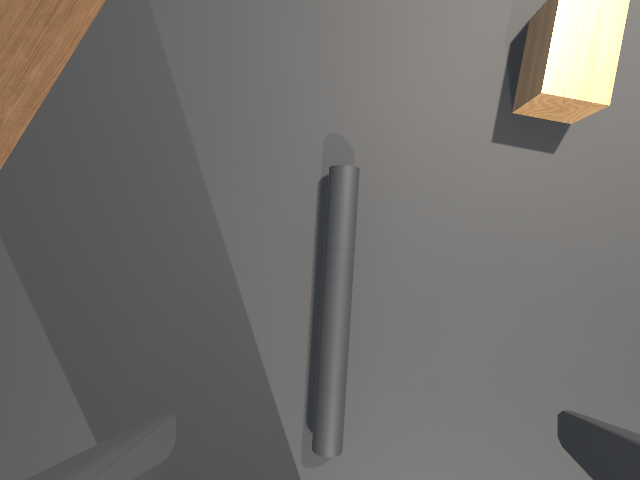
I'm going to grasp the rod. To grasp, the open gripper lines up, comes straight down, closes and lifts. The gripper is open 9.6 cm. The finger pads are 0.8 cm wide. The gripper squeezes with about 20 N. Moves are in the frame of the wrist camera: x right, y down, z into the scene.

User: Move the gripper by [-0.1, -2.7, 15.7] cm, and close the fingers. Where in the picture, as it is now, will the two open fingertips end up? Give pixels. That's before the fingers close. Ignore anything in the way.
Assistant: [263, 270] and [407, 269]

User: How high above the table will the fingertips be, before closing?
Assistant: 1.1 cm

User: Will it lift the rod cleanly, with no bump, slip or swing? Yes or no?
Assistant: Yes

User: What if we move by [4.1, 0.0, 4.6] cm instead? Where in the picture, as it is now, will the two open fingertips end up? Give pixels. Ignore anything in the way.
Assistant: [331, 367] and [590, 365]

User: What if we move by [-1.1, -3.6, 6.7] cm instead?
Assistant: [208, 266] and [433, 264]

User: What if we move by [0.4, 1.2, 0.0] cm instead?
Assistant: [193, 475] and [574, 474]
